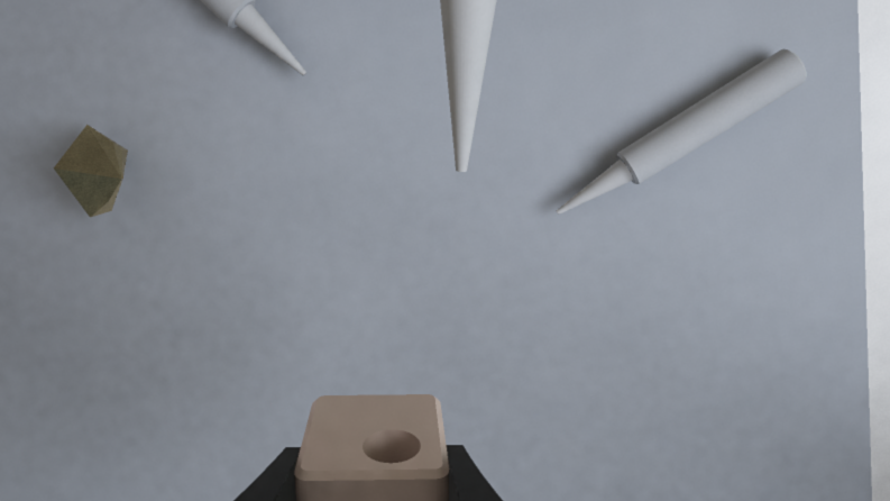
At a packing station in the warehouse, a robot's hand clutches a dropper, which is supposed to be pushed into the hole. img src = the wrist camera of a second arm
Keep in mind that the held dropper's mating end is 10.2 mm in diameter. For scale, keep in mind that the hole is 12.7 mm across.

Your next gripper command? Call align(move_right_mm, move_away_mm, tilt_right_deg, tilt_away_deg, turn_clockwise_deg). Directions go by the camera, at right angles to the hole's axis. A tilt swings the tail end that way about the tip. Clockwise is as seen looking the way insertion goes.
align(-13.6, 3.0, 0, 9, 0)

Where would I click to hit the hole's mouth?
(391, 445)

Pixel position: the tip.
(461, 170)

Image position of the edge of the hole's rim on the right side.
(420, 445)

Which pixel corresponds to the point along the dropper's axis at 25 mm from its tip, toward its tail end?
(467, 22)

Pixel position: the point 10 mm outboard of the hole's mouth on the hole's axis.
(391, 405)

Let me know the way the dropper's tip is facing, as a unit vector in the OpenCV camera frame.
[0.00, 0.89, 0.45]

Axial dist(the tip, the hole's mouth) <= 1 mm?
No

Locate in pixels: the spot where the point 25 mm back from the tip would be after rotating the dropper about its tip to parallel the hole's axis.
(464, 22)

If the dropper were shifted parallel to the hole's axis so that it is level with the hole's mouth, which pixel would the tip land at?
(454, 454)

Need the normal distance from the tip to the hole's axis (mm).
14 mm
